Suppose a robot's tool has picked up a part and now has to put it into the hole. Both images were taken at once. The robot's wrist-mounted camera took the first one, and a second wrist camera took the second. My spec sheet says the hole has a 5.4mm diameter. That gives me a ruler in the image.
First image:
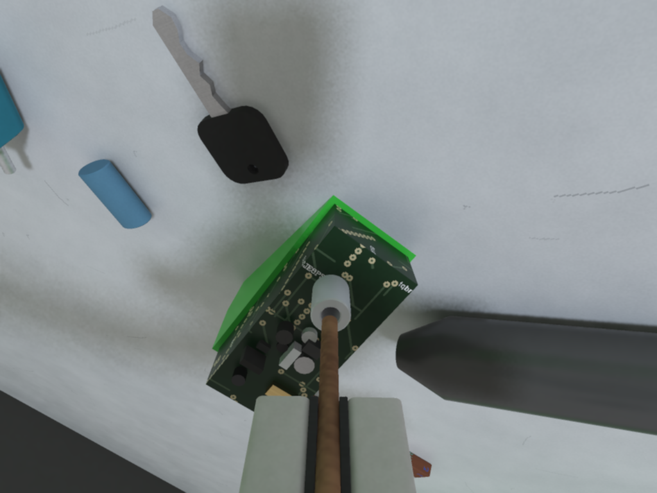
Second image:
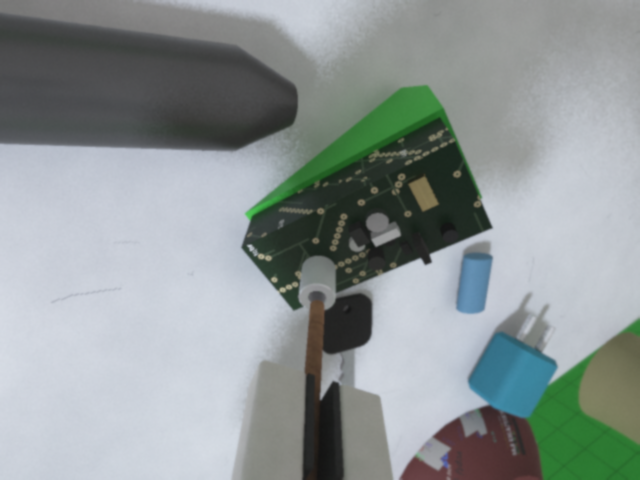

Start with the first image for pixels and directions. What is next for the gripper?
It's lined up and straight, so slide it straight in.
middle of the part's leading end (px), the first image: (329, 322)
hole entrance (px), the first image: (330, 316)
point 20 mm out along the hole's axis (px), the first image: (330, 361)
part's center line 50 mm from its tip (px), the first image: (327, 480)
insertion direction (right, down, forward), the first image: [0.02, -0.39, 0.92]
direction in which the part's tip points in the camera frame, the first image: [0.02, -0.39, 0.92]
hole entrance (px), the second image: (316, 298)
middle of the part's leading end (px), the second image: (317, 305)
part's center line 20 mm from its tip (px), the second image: (313, 358)
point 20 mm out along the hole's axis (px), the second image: (313, 349)
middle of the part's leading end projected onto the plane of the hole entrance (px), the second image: (317, 298)
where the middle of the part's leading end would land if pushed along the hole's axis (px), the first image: (329, 316)
